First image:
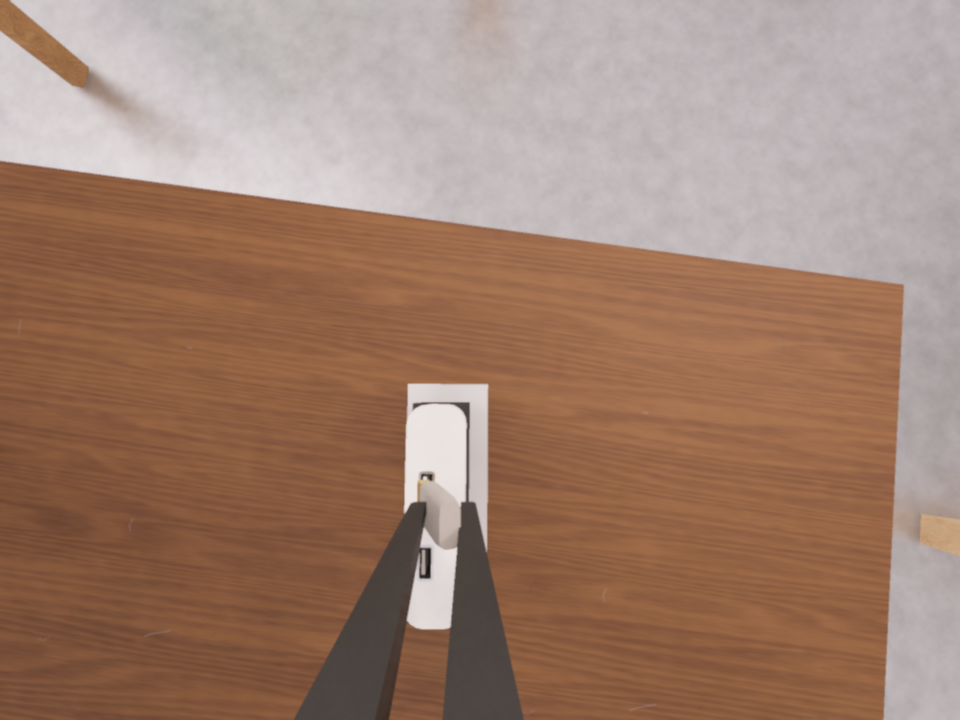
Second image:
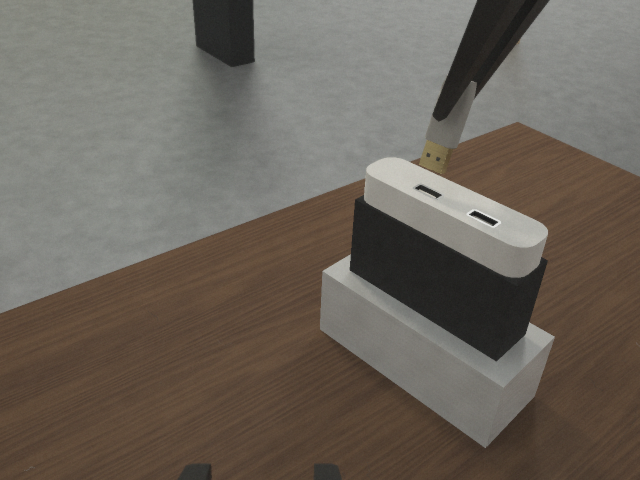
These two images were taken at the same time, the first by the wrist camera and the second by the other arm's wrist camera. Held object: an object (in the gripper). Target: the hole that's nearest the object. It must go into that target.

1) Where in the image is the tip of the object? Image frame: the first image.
(422, 495)

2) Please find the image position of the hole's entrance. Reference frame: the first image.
(426, 488)

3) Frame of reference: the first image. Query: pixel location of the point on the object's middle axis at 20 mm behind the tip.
(434, 508)

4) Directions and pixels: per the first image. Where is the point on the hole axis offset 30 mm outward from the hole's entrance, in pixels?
(415, 508)

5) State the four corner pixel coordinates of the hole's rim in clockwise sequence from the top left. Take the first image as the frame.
(421, 473), (432, 473), (432, 504), (420, 504)

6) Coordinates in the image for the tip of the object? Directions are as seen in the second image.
(431, 169)

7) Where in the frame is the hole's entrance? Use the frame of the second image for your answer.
(428, 191)

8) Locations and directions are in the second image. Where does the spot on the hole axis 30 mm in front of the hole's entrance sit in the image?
(437, 132)

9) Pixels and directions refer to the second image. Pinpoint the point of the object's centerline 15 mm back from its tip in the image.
(442, 137)

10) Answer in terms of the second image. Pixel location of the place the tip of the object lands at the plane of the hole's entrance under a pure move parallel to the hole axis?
(428, 191)

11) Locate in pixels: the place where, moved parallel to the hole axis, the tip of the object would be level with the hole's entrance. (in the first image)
(426, 488)

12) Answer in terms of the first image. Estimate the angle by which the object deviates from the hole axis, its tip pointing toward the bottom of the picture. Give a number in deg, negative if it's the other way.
1

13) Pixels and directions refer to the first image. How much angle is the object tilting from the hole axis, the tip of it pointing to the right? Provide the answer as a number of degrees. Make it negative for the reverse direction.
-19

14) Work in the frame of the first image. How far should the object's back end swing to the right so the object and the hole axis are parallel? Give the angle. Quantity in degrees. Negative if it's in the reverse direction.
-19
